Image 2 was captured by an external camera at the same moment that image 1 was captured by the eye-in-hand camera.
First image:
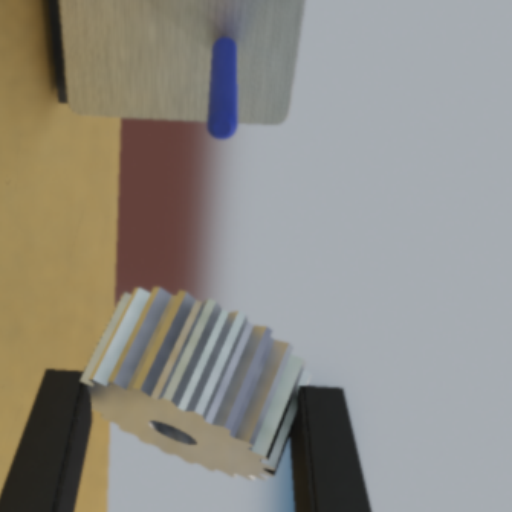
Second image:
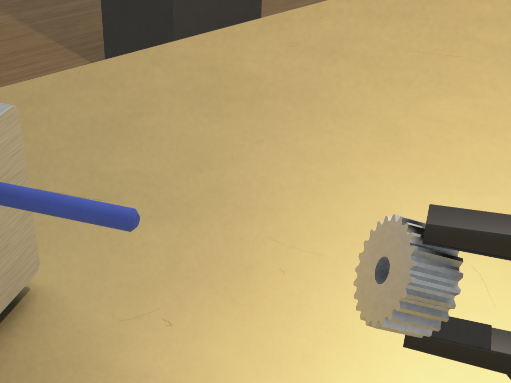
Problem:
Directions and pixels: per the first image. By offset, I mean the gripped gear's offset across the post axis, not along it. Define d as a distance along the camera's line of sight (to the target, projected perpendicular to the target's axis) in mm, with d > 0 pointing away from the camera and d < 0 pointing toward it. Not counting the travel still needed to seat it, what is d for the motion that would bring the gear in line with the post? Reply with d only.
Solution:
-1
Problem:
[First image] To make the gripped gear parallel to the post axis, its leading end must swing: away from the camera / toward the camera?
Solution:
away
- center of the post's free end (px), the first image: [221, 128]
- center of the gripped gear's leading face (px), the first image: [211, 345]
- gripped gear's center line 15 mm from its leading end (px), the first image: [180, 416]
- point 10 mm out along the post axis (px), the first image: [221, 145]
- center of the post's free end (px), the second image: [136, 221]
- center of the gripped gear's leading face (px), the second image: [382, 270]
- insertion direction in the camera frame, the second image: [-0.96, -0.18, 0.22]
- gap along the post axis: 89 mm
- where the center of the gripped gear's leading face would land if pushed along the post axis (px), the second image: [137, 221]
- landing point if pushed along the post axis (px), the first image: [219, 130]
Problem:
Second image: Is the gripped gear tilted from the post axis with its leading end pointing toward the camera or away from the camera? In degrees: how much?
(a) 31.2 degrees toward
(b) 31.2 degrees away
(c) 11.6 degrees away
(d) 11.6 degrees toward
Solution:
a
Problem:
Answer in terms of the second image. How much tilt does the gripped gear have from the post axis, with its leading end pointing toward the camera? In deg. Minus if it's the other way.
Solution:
+31.2
